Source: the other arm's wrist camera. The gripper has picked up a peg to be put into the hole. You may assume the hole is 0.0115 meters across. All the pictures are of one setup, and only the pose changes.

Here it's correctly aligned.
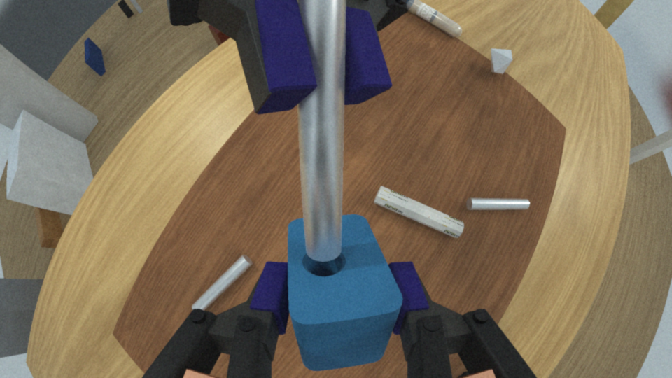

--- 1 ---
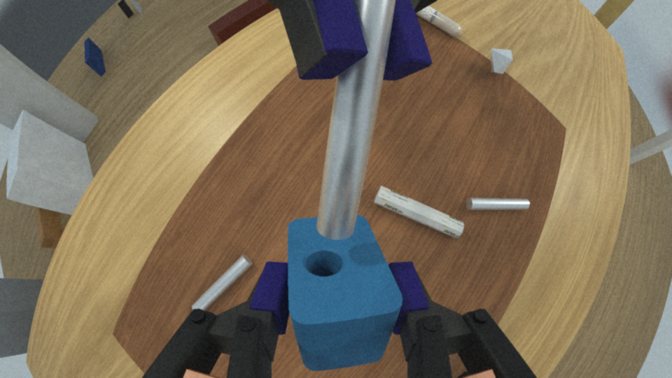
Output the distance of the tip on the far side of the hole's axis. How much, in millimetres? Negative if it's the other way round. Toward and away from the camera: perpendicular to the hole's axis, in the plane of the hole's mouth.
0.7
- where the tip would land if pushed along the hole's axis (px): (334, 259)

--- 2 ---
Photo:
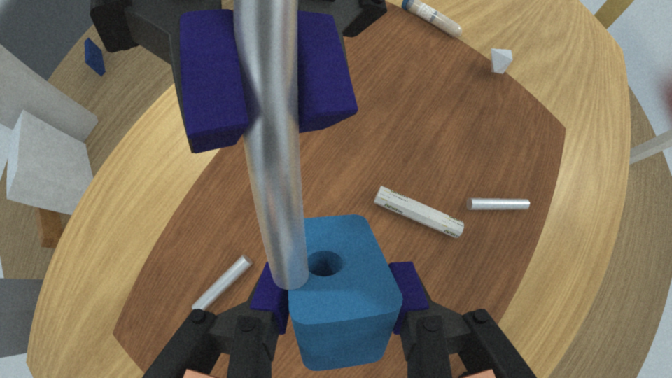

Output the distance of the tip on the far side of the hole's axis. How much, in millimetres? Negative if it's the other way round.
-5.7
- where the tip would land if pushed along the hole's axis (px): (290, 277)

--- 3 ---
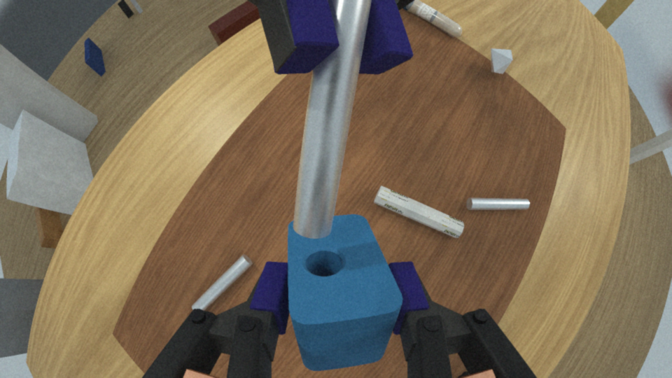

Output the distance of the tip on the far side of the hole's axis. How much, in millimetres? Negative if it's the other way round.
-0.8
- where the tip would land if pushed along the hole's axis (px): (314, 263)
